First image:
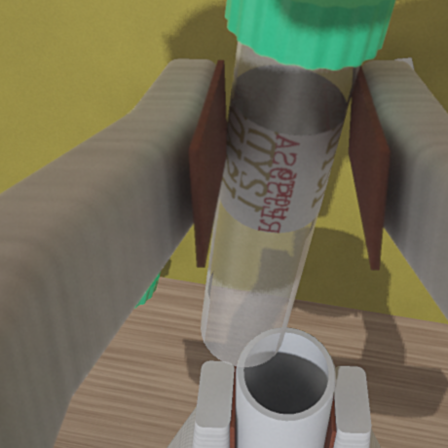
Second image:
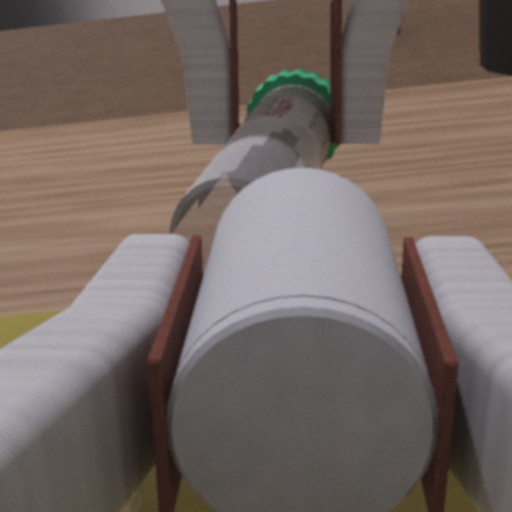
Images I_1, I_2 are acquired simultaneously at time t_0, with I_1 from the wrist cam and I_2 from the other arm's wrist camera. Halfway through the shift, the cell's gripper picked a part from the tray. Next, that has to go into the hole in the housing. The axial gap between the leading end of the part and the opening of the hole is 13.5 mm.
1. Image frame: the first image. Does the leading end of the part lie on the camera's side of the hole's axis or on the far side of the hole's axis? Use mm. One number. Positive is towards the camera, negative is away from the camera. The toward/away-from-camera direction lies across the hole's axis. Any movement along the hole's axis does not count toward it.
-3.0

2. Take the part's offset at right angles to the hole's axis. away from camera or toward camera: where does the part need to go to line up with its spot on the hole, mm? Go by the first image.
toward camera, 3.0 mm

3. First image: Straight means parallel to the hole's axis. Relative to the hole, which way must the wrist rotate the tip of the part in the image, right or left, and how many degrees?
Right, 6 degrees

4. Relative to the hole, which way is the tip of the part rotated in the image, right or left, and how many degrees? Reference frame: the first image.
Left, 6 degrees
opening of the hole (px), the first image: (286, 371)
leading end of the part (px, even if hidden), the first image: (242, 329)
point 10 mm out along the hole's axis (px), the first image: (288, 350)
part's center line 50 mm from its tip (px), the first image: (270, 191)
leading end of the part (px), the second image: (230, 241)
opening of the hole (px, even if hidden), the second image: (301, 252)
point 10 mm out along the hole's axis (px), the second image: (301, 230)
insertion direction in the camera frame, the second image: [-0.01, 0.41, -0.91]
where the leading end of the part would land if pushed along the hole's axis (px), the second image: (223, 271)
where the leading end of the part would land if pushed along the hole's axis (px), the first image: (242, 358)
